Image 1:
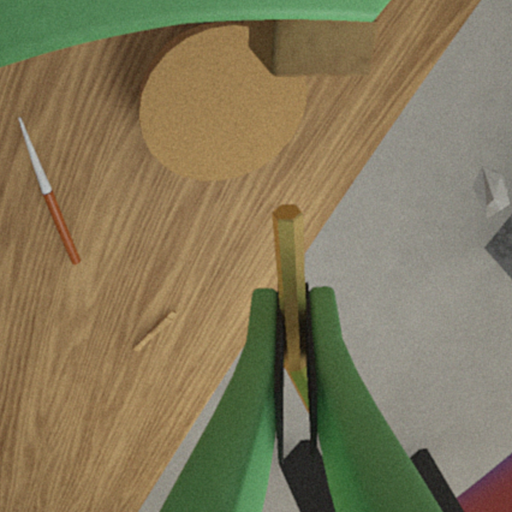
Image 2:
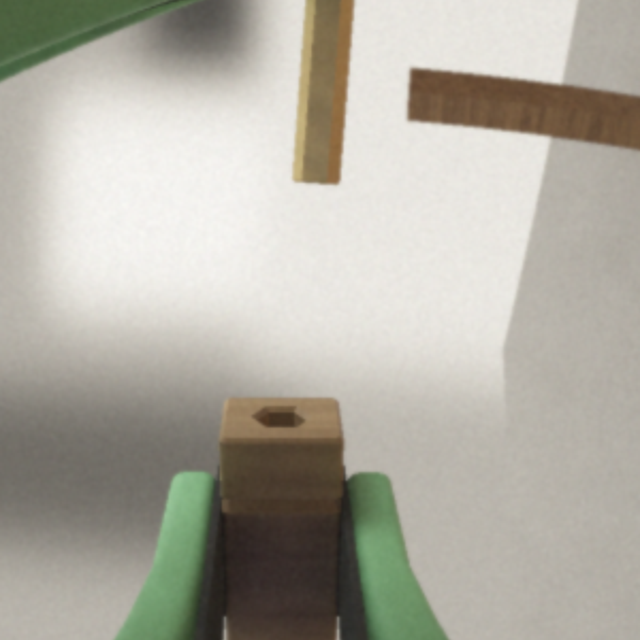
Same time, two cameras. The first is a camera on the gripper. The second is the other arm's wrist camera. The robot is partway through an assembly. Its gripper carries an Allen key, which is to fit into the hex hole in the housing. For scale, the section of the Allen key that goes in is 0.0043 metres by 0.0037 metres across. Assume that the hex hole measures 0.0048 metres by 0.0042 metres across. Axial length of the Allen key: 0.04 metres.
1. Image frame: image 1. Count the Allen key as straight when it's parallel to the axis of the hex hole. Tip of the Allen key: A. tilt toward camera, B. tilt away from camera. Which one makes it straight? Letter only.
B

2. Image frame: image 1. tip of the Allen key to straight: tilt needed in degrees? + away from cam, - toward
+6°

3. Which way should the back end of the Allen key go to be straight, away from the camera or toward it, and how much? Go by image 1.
Toward the camera, 6 degrees.

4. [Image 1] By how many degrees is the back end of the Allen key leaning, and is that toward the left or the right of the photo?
6°, toward the right.

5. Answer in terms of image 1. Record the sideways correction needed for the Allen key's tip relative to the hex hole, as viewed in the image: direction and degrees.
Right, 6°

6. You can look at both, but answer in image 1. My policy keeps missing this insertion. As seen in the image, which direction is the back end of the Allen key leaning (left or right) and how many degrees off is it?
Right, 6 degrees

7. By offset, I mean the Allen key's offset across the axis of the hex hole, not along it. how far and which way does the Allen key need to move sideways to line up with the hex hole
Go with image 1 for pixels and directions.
0.7 mm right

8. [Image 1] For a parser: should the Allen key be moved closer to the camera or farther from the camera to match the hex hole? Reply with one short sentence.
It should be moved closer to the camera.

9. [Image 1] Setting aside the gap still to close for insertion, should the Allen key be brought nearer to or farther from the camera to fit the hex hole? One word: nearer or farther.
nearer

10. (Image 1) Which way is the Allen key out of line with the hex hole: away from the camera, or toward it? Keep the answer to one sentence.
It is out of line away from the camera.
